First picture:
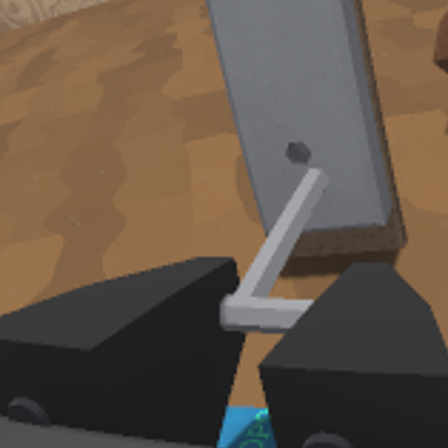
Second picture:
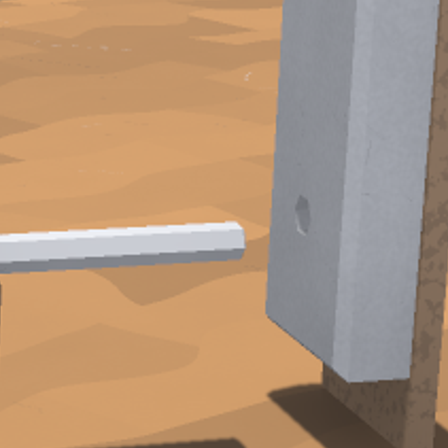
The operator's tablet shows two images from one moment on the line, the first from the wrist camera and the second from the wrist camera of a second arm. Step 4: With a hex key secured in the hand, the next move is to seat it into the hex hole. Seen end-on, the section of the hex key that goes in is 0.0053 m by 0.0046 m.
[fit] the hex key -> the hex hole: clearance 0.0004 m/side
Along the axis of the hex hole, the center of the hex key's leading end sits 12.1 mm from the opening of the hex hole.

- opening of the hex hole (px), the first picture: (298, 153)
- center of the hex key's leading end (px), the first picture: (317, 178)
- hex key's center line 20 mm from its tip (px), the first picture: (289, 227)
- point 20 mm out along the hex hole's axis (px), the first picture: (271, 194)
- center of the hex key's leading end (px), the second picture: (240, 240)
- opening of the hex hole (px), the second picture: (302, 215)
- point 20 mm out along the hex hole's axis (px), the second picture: (169, 222)
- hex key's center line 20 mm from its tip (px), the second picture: (101, 248)
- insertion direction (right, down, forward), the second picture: [0.96, -0.06, 0.27]
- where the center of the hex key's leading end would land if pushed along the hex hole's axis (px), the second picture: (322, 236)
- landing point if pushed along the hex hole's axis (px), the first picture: (331, 154)
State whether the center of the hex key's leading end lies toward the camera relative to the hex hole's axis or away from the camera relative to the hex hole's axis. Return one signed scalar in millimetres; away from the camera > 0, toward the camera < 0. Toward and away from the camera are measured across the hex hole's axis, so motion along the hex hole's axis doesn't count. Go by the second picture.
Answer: -7
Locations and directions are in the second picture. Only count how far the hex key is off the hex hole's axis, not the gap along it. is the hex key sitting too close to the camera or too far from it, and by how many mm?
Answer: too close to the camera, 7 mm
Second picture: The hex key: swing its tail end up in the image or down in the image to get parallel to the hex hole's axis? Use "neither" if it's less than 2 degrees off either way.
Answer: neither
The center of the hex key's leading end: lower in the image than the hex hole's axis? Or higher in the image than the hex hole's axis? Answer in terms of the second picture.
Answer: lower
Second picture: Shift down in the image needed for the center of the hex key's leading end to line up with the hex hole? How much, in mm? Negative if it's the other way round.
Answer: -3
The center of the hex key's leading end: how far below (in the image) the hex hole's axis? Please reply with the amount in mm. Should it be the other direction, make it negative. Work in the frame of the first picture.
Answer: 0
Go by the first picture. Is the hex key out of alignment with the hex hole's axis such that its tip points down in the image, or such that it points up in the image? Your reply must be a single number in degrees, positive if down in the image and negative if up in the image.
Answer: 0
